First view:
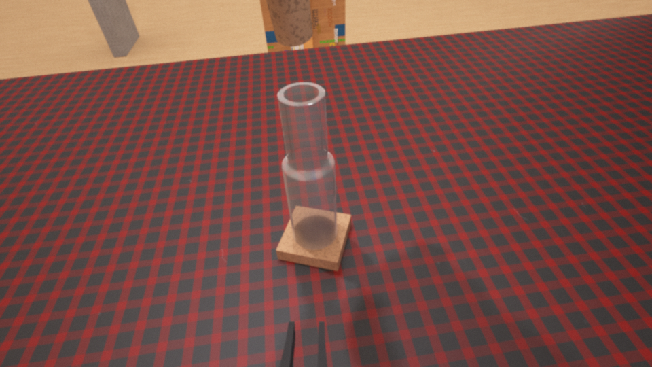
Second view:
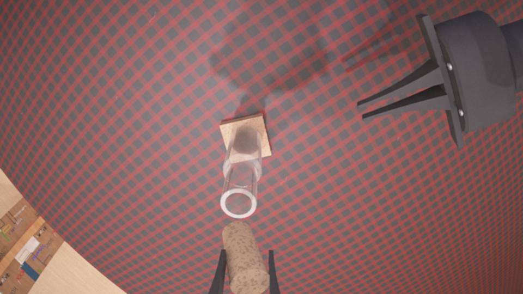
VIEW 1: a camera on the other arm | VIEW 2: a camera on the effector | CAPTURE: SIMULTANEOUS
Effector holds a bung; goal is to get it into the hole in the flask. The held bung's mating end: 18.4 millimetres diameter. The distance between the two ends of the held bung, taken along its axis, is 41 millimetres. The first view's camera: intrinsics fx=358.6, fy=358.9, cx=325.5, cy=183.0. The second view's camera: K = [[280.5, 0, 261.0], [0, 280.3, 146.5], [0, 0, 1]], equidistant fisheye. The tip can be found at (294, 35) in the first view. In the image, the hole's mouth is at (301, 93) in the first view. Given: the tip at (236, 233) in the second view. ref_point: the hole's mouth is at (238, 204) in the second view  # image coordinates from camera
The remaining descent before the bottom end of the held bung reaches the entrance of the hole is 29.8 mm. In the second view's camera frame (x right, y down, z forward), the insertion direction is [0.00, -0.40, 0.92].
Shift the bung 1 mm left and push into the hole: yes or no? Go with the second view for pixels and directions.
No. Tilt the bung's back end 12° left and 6° farther from the camera, pivoting on its tip. Then make that move, and guide it straight in.
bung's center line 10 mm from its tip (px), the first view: (290, 14)
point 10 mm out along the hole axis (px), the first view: (299, 74)
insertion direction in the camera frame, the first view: [0.04, 0.73, 0.68]
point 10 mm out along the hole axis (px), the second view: (237, 213)
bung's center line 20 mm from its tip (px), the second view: (242, 255)
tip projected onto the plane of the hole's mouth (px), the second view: (239, 204)
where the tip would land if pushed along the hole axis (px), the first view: (300, 93)

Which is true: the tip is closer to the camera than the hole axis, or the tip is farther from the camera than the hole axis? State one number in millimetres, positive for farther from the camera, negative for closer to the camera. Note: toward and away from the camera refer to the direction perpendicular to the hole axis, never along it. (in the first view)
-1
